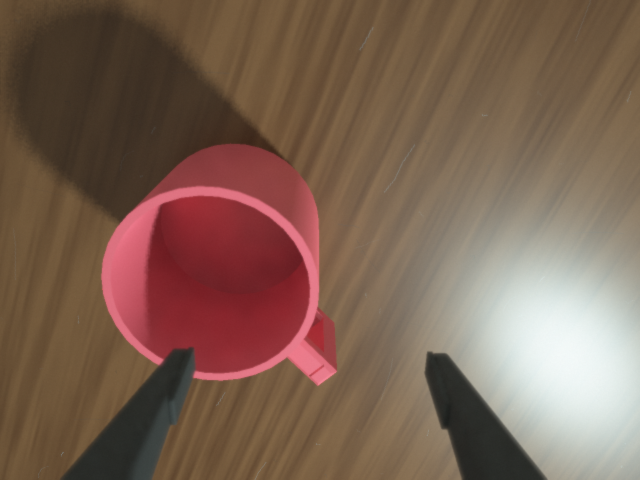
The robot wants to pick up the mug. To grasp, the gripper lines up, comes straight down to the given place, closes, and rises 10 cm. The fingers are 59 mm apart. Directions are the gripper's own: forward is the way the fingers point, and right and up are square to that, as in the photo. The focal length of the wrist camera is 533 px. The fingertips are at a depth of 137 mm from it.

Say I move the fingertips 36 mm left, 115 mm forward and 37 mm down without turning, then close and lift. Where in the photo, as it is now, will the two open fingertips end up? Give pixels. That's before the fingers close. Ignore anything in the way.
(176, 283) and (299, 285)

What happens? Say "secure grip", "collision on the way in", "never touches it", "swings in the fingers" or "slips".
collision on the way in
